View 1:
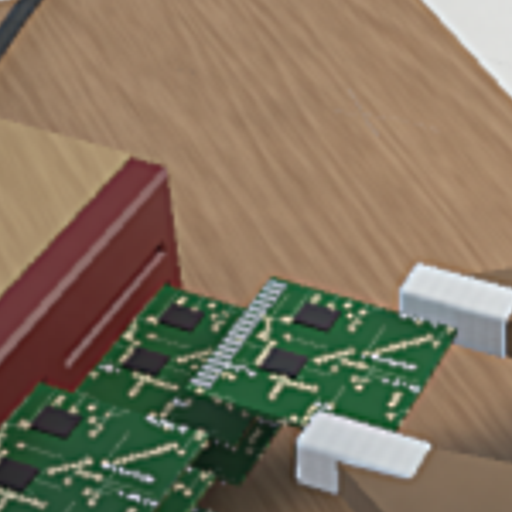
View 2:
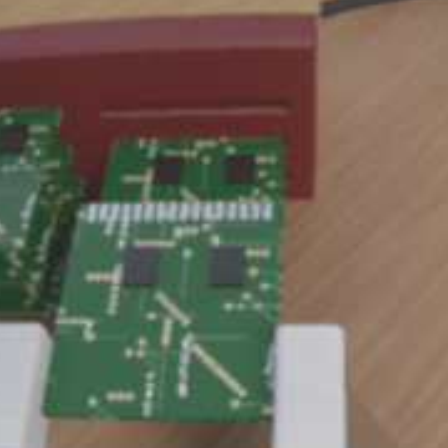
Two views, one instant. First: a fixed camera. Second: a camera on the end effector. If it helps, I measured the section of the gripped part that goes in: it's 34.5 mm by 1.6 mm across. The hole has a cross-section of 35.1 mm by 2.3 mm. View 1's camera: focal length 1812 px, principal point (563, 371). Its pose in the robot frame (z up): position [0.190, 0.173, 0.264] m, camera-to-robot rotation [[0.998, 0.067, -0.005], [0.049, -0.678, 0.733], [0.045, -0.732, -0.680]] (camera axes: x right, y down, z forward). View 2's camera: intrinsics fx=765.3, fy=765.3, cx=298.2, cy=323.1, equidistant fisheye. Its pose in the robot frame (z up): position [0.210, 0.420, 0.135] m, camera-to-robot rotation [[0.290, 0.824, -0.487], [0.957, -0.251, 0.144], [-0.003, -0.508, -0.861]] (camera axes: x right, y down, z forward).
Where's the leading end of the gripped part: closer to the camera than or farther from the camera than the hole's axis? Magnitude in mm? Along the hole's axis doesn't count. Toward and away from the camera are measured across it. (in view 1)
farther, 0.1 mm
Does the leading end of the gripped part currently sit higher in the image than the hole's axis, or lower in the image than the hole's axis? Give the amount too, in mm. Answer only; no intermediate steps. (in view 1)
higher, 0.1 mm
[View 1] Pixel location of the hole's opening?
(117, 301)
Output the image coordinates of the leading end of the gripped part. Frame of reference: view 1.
(229, 333)
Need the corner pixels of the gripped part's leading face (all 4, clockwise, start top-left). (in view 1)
(271, 275), (271, 282), (185, 394), (184, 388)
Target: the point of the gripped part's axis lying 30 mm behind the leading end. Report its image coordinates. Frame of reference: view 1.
(375, 375)
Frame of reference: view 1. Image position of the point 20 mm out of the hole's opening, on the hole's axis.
(211, 328)
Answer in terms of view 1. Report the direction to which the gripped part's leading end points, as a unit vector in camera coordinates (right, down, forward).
[-0.94, -0.26, 0.22]
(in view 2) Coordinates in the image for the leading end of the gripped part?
(179, 204)
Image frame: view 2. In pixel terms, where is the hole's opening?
(191, 107)
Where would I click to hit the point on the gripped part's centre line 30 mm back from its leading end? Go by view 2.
(160, 361)
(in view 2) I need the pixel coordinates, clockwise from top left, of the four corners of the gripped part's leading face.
(80, 203), (280, 200), (280, 206), (82, 208)
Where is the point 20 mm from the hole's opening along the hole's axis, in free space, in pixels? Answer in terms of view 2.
(180, 187)
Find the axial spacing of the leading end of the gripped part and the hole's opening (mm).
23.8 mm
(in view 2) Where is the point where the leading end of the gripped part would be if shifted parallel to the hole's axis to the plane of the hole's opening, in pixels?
(192, 107)
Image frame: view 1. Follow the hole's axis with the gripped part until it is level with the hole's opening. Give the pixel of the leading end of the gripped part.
(117, 300)
